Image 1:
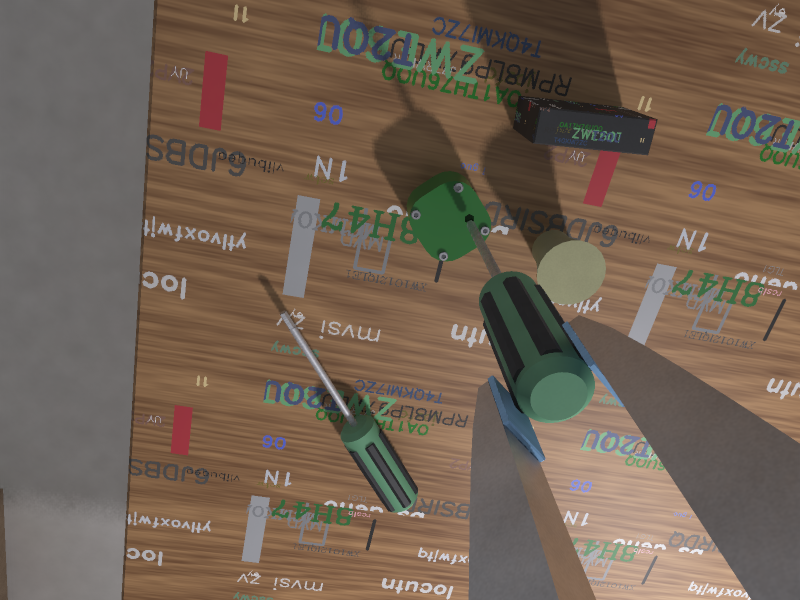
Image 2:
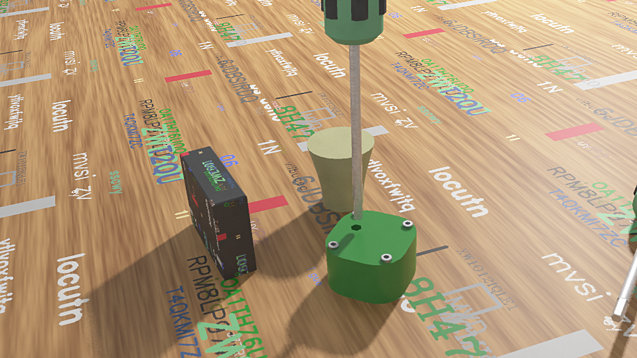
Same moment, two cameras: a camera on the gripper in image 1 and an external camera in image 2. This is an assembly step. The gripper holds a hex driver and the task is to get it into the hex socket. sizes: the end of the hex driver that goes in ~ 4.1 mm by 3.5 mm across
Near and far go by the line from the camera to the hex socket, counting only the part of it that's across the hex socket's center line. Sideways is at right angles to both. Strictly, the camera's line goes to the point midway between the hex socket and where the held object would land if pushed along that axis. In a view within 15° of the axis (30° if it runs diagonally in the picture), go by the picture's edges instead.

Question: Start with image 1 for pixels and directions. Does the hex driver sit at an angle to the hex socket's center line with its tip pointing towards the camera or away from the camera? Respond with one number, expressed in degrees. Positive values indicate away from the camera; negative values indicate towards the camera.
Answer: -1
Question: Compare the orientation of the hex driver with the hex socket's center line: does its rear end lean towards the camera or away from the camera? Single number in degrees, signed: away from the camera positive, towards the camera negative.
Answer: +1
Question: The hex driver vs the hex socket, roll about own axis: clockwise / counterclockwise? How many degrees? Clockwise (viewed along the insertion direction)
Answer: Unclear from this view: somewhere between 21 degrees clockwise and 8 degrees counterclockwise. A closer look or another angle would help.
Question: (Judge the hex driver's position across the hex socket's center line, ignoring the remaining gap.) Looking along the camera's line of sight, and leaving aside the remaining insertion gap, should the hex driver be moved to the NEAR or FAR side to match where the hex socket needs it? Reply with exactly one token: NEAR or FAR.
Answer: NEAR
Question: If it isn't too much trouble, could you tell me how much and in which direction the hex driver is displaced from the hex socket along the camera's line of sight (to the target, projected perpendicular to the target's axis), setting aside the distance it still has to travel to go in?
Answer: 1 mm away from the camera
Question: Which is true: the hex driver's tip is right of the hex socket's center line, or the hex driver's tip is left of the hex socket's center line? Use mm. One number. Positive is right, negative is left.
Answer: -1
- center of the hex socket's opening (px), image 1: [469, 218]
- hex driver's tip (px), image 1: [470, 224]
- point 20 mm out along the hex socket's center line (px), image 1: [476, 232]
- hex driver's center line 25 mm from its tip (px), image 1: [480, 242]
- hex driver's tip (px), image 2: [358, 218]
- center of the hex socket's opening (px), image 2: [356, 227]
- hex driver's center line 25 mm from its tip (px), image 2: [357, 166]
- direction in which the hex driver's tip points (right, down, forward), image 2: [0.05, 0.86, 0.50]
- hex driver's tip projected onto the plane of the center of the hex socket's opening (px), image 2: [358, 226]
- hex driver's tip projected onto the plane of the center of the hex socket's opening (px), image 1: [468, 221]
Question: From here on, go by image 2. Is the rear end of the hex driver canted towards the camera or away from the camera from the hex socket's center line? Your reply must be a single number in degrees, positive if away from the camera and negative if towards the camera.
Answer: +1
